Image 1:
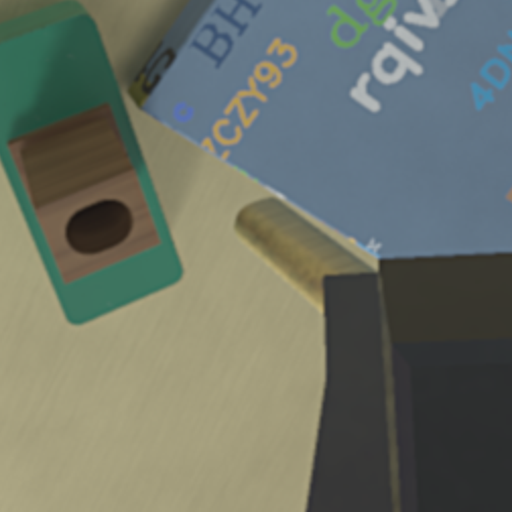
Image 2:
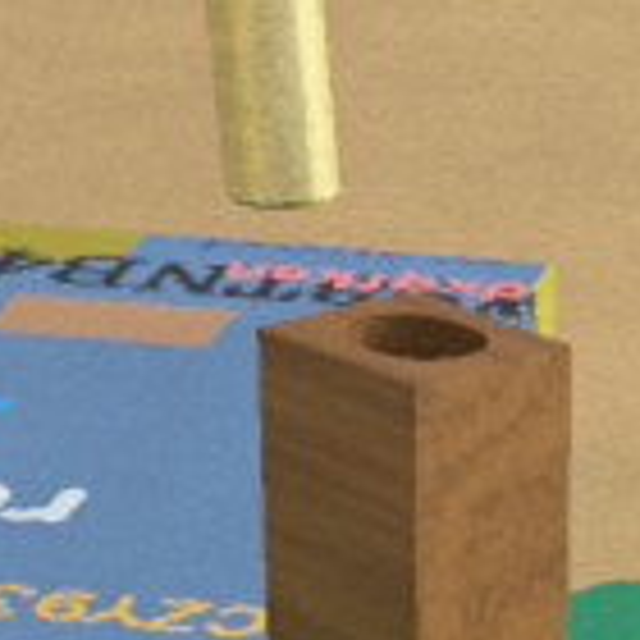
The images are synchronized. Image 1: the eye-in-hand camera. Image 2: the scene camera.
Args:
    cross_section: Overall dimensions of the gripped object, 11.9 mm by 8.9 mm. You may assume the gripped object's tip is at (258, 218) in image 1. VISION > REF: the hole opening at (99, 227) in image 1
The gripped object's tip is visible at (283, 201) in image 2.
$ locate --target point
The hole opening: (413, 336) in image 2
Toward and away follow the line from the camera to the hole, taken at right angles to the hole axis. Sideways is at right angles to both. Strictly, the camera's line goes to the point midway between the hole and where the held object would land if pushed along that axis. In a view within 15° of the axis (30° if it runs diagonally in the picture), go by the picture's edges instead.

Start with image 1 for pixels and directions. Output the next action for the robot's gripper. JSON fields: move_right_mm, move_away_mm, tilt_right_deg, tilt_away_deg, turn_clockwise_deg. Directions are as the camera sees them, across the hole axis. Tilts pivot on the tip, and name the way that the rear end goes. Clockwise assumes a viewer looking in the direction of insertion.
{"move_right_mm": -27.6, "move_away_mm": -15.7, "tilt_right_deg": -7, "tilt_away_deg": -2, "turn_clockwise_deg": -11}
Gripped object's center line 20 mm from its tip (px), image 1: (308, 258)
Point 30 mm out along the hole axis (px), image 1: (130, 304)
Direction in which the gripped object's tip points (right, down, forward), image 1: [-0.42, -0.21, 0.89]
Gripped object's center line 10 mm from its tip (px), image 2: (271, 87)
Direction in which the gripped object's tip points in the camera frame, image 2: [0.06, 0.91, 0.40]
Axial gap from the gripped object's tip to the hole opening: 3 mm
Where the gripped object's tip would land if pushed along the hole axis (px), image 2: (284, 235)
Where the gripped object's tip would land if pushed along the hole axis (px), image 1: (253, 212)
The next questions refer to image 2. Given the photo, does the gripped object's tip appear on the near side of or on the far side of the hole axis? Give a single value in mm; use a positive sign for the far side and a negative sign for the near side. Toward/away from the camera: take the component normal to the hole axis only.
+30
